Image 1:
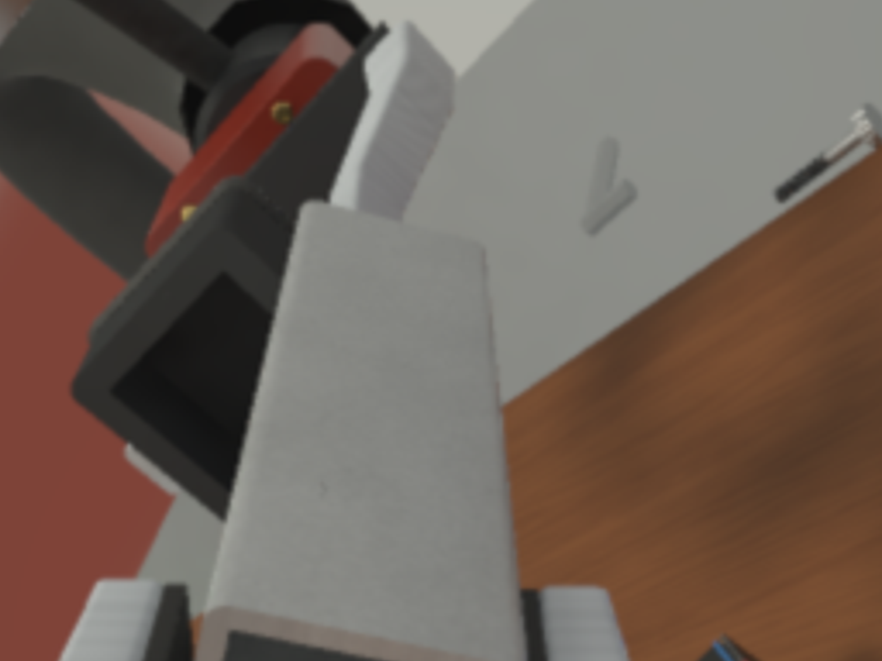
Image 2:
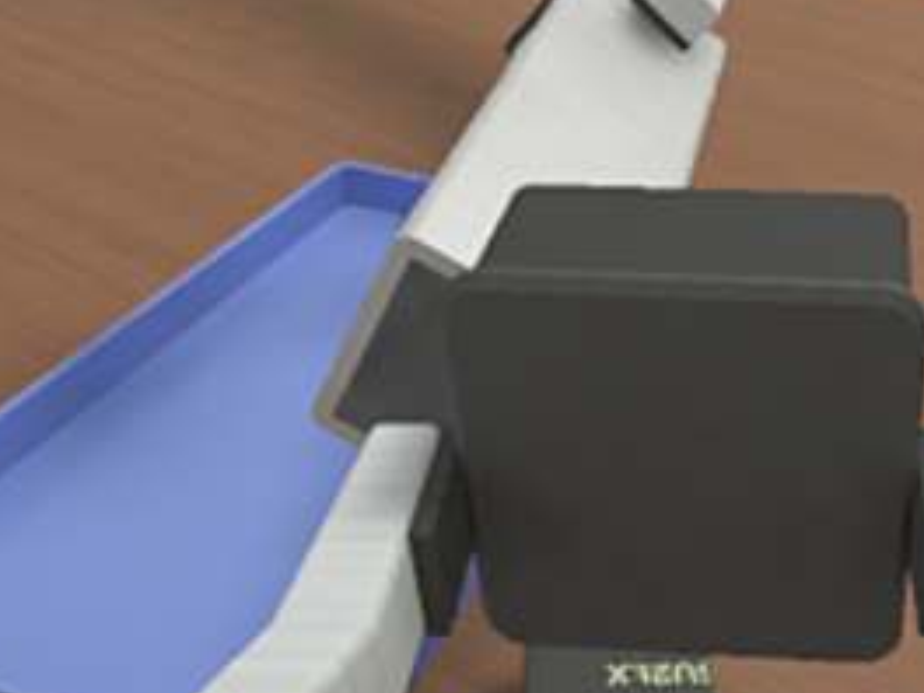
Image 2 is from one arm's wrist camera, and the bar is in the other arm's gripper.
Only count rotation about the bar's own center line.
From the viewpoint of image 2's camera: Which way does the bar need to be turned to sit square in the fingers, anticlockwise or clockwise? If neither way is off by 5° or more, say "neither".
Clockwise
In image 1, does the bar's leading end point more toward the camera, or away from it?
Away
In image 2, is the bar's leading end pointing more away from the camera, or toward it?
Toward
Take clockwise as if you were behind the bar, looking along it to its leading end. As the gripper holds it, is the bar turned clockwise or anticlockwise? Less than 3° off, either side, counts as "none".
Clockwise
